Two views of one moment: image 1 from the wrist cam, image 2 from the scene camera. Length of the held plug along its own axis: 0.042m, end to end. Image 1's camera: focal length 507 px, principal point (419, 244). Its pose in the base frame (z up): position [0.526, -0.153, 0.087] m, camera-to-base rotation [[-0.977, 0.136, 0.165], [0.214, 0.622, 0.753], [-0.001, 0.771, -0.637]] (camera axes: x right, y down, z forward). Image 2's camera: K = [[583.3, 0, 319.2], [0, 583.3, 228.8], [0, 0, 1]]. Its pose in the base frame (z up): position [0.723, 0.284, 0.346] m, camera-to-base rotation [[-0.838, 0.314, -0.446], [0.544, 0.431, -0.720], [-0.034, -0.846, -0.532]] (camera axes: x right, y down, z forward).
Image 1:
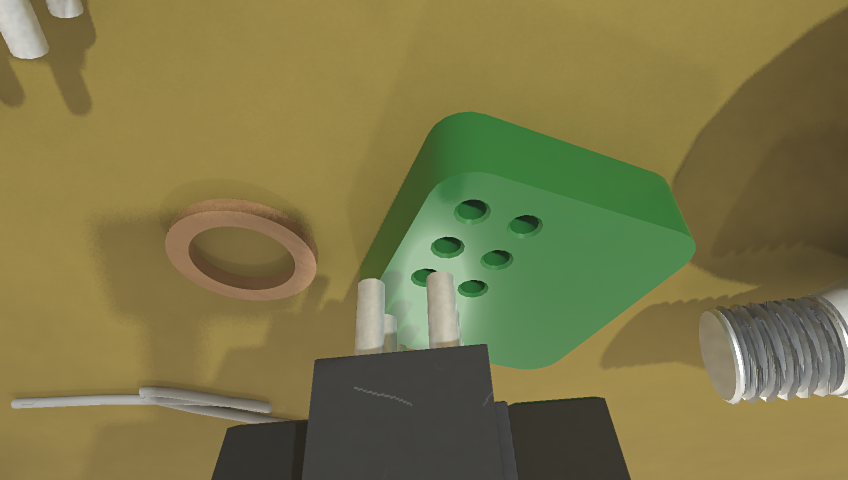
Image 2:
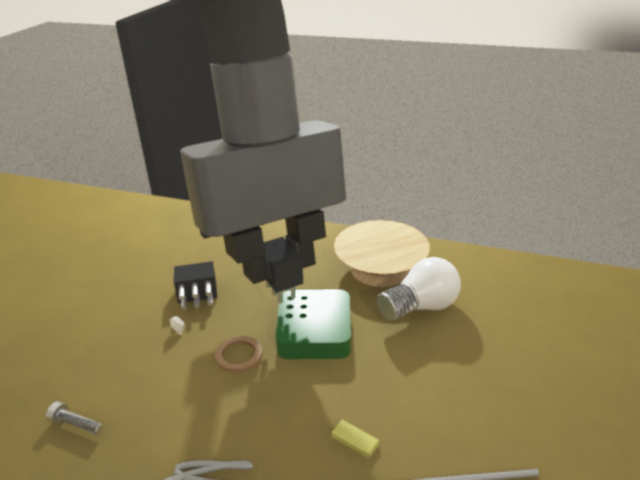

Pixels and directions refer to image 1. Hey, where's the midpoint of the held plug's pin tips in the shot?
(415, 317)

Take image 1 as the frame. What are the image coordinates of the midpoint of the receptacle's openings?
(472, 254)

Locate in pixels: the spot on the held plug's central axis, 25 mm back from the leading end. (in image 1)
(419, 453)

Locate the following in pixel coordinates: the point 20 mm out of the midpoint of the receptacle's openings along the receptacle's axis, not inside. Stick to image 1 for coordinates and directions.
(479, 334)

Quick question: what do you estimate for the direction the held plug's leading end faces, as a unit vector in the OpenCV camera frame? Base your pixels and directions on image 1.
[-0.03, -0.78, 0.62]

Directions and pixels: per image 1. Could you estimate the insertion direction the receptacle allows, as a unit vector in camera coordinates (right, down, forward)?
[0.00, -0.77, 0.64]

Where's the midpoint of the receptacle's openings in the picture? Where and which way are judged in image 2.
(296, 306)

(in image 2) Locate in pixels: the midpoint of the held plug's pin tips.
(280, 291)

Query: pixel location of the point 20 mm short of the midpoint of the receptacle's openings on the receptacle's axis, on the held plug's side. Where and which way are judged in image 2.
(295, 288)

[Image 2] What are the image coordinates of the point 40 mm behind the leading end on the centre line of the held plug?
(279, 253)

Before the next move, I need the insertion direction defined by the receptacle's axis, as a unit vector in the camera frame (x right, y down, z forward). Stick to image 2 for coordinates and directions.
[0.03, 0.85, 0.53]

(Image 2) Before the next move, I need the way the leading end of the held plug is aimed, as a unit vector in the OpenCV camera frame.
[0.00, 0.84, 0.54]

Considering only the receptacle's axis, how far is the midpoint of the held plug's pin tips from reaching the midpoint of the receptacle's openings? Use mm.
18.1 mm

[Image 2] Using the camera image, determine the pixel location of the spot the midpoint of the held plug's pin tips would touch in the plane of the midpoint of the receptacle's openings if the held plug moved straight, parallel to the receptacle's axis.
(282, 307)

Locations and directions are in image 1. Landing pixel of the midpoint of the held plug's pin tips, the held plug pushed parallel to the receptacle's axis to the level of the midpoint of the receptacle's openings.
(416, 244)

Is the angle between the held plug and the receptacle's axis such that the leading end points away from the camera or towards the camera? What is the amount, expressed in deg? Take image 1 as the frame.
Towards, 1°

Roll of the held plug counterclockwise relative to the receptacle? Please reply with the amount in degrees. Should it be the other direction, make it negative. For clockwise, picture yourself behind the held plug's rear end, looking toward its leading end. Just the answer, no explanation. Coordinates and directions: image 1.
30

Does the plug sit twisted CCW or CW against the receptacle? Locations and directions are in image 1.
It sits twisted 30° CCW.

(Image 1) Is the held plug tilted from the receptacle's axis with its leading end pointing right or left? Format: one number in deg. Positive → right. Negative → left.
-2

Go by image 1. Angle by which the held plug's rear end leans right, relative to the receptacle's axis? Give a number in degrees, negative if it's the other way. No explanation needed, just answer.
2

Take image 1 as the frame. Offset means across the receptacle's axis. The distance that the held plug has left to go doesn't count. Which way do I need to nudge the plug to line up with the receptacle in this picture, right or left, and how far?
Right, 12.1 mm

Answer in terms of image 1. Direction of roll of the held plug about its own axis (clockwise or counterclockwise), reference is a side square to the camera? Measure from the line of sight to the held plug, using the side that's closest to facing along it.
Counterclockwise

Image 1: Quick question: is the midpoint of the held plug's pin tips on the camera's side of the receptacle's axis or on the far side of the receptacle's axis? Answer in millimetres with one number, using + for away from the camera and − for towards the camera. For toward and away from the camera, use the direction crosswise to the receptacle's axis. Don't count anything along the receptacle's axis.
-4.2

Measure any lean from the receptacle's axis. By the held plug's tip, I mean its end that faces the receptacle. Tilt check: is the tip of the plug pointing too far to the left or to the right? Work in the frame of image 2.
left

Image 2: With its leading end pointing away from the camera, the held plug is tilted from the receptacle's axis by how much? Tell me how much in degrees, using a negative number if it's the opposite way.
1
